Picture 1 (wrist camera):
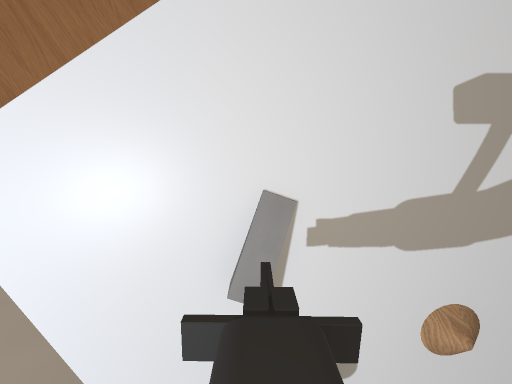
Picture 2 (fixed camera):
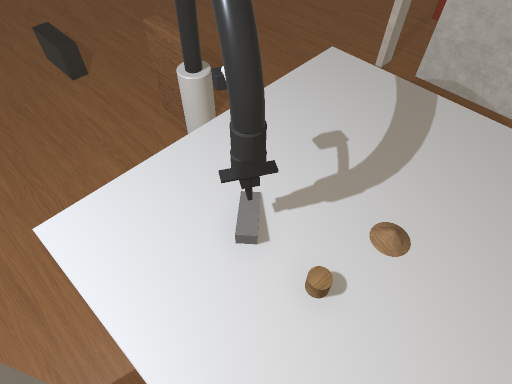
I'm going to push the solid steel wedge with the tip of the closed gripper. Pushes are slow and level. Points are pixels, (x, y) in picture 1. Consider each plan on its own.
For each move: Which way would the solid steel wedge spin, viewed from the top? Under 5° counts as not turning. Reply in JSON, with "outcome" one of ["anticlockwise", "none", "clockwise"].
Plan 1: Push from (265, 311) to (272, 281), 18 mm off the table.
{"outcome": "none"}
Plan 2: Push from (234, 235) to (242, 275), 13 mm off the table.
{"outcome": "anticlockwise"}
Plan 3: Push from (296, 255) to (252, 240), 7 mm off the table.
{"outcome": "anticlockwise"}
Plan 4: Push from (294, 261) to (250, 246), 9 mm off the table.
{"outcome": "anticlockwise"}
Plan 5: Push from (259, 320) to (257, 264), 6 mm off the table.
{"outcome": "none"}
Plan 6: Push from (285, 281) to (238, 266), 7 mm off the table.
{"outcome": "clockwise"}
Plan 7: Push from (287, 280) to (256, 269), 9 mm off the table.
{"outcome": "clockwise"}
